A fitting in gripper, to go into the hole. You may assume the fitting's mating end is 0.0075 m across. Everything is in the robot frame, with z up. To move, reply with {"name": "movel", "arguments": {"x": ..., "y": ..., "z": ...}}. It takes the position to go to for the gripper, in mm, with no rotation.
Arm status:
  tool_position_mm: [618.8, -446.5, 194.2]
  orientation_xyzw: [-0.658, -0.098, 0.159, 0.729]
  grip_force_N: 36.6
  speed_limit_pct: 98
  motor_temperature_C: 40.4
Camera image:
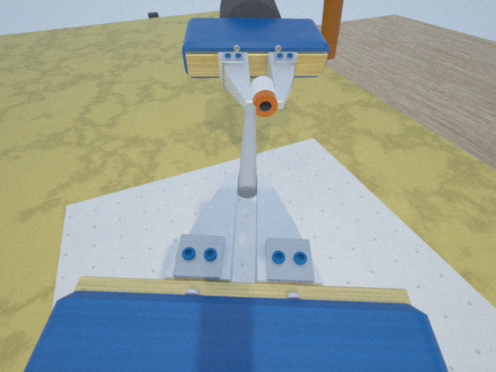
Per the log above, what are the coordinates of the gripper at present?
[618.8, -446.5, 194.2]
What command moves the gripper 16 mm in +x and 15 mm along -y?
{"name": "movel", "arguments": {"x": 634.8, "y": -461.5, "z": 194.2}}
